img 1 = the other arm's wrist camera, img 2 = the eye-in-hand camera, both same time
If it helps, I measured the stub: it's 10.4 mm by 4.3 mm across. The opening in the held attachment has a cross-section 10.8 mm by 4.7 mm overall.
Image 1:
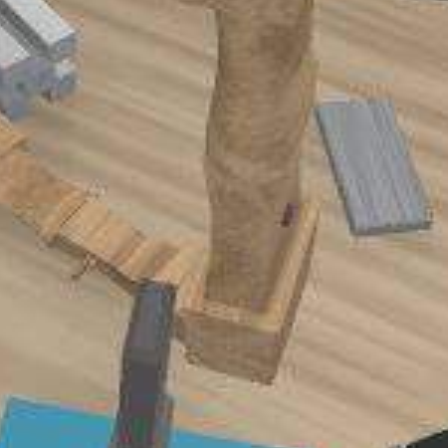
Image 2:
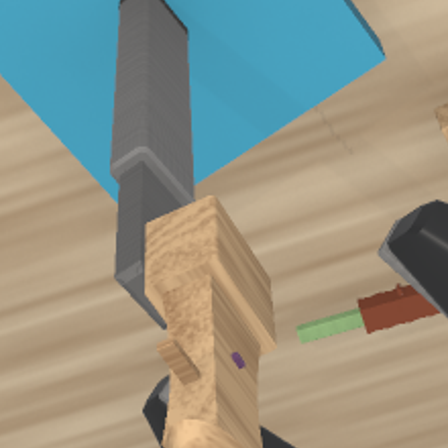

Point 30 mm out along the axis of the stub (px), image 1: [165, 135]
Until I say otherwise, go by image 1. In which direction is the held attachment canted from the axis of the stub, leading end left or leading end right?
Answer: Right
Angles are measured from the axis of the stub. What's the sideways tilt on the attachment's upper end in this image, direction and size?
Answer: Left, 4°
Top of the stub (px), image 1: [150, 315]
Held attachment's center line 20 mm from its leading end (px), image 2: [213, 363]
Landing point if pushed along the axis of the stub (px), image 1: [248, 317]
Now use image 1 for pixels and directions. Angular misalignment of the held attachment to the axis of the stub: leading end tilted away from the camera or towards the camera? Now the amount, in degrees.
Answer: 5 deg away
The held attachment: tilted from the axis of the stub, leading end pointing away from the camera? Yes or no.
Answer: Yes
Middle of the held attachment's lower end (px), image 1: [249, 312]
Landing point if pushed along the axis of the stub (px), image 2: [208, 247]
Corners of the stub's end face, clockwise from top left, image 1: [142, 275], [175, 281], [158, 357], [124, 350]
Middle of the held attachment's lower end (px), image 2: [208, 252]
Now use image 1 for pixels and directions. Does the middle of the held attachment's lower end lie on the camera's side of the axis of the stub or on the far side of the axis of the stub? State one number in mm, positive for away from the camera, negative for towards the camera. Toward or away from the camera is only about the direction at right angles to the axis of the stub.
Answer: 1.6
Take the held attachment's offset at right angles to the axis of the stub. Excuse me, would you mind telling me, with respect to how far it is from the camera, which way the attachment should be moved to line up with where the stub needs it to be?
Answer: Nearer the camera
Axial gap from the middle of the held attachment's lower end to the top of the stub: 1.1 mm
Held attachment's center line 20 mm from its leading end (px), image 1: [255, 213]
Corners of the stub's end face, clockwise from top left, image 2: [116, 282], [139, 267], [186, 318], [163, 332]
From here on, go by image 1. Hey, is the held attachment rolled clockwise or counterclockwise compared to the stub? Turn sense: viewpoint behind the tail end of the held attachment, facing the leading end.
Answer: Clockwise
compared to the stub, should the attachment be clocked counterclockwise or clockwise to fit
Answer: counterclockwise
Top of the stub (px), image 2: [152, 300]
